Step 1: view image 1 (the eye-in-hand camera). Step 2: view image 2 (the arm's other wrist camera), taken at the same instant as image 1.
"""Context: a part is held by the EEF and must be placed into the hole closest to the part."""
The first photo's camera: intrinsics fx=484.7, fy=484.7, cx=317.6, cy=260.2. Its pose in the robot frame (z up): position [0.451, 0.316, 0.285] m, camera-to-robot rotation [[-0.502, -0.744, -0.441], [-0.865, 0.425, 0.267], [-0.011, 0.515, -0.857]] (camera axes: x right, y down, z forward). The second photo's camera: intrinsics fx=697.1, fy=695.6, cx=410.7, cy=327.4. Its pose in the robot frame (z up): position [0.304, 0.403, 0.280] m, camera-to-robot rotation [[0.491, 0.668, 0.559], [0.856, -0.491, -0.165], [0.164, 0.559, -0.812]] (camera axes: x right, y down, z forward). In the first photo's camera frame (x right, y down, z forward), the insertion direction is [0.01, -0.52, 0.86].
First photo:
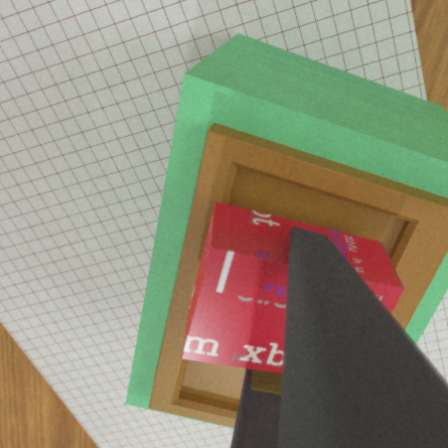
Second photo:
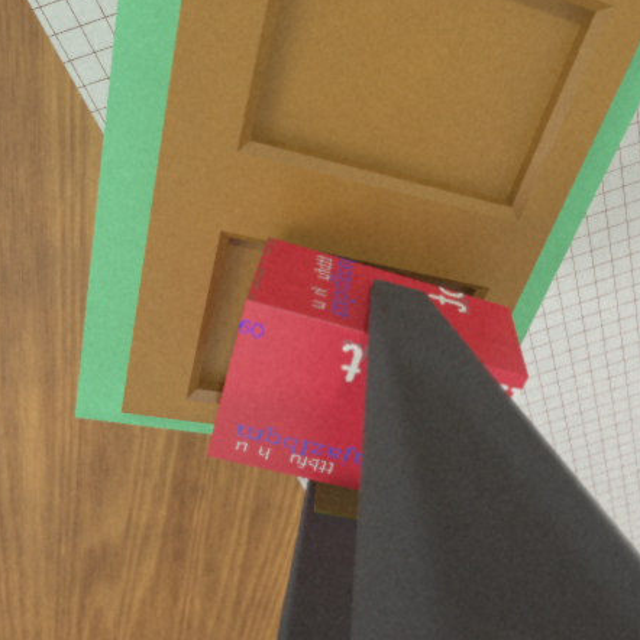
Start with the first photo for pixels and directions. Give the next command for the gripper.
Swing the part's back end 8.2° left, pivoting on its leading end. Move the part 6 mm right and 4 mm towards the camera. Then push it straight in.
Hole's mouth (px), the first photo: [305, 252]
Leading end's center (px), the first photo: [285, 272]
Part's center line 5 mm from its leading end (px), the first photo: [286, 282]
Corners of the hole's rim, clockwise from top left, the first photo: [236, 169], [410, 224], [363, 321], [208, 279]
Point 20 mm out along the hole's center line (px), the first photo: [303, 287]
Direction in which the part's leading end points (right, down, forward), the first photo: [-0.13, -0.54, 0.83]
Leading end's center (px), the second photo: [366, 344]
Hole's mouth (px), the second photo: [336, 344]
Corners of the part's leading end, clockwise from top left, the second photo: [268, 236], [509, 307], [447, 433], [231, 379]
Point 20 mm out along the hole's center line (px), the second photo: [343, 401]
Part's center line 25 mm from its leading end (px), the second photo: [362, 418]
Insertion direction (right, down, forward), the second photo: [-0.16, -0.56, 0.81]
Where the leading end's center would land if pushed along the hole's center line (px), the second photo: [363, 328]
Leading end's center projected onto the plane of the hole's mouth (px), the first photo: [286, 262]
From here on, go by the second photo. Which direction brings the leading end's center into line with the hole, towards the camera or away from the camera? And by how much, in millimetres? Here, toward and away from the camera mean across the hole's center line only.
Away, 3 mm
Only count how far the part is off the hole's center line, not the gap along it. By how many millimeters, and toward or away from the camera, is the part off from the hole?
3 mm toward the camera.
